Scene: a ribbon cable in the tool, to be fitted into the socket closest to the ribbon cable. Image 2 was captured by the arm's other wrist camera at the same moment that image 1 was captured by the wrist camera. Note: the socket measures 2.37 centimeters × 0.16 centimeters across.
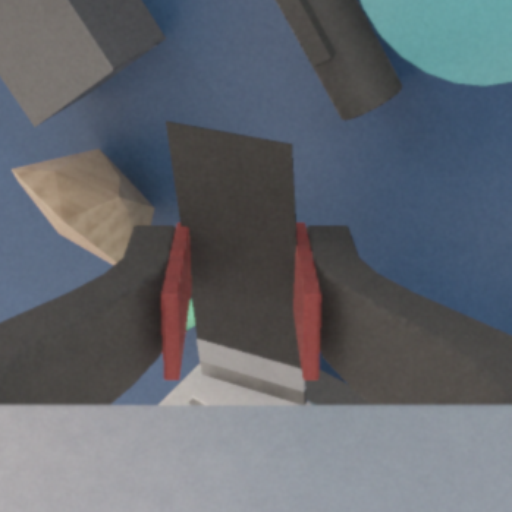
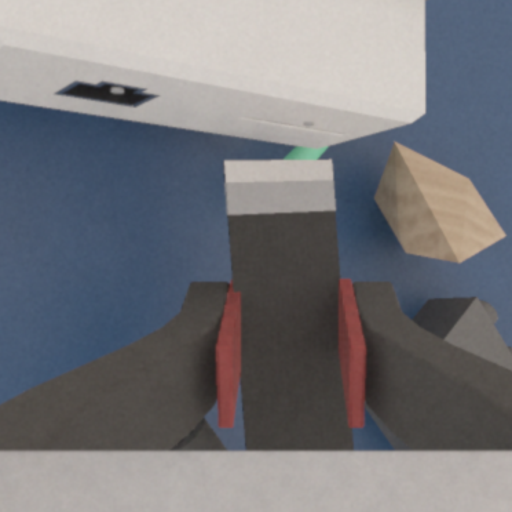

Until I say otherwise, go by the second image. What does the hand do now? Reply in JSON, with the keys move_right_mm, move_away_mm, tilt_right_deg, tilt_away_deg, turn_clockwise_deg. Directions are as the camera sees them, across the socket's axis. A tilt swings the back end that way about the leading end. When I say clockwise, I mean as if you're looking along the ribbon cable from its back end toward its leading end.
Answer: {"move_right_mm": 3.3, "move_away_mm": -5.2, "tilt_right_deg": -4, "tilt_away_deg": -3, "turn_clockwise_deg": 10}
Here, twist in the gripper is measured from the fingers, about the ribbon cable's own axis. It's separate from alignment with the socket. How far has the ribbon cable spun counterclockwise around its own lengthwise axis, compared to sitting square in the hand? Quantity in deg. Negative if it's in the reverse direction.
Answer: -26.3
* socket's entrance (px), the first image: [236, 426]
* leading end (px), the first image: [252, 388]
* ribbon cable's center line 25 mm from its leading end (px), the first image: [243, 293]
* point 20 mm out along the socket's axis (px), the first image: [236, 358]
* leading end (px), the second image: [278, 160]
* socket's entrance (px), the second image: [296, 126]
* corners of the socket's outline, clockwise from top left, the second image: [239, 118], [244, 116], [347, 134], [342, 135]
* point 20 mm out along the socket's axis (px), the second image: [296, 233]
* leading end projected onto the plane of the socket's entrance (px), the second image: [278, 133]
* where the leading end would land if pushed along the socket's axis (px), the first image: [252, 405]
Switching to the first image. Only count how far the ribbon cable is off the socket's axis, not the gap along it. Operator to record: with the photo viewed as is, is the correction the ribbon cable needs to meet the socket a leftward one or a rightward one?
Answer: Leftward
